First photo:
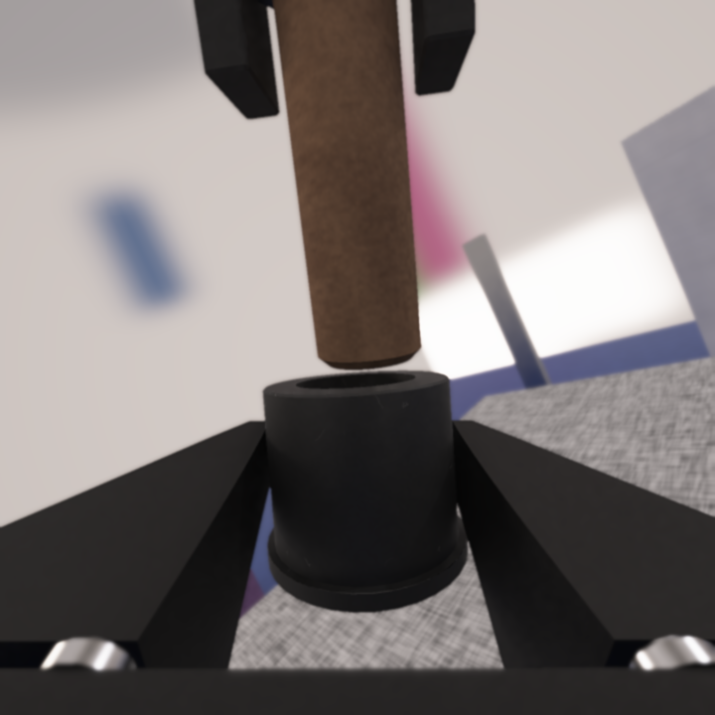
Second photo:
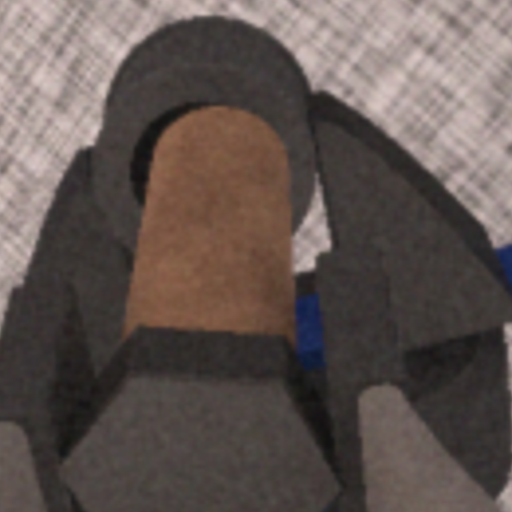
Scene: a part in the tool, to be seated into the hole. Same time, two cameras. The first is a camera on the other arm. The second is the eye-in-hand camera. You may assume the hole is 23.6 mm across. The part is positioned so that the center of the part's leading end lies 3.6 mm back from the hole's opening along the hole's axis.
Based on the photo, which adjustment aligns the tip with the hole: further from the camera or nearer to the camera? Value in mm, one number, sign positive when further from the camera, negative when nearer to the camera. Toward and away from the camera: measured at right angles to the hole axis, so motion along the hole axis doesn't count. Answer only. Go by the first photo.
-2

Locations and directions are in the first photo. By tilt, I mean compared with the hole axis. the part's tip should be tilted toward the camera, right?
yes

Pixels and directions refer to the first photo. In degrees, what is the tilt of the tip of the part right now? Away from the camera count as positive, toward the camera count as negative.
+8.2°

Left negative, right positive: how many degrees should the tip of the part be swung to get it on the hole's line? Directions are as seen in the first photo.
-1.8°
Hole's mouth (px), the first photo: [355, 379]
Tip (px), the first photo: [370, 360]
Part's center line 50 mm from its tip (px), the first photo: [343, 85]
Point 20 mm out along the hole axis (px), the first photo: [348, 278]
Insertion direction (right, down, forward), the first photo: [0.07, 1.00, 0.05]
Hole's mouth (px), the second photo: [203, 173]
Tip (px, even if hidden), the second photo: [220, 163]
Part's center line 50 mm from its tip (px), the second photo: [209, 342]
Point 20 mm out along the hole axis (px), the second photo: [198, 214]
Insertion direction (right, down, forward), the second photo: [0.11, -0.17, 0.98]
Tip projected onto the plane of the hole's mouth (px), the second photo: [221, 157]
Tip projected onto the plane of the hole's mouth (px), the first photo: [371, 377]
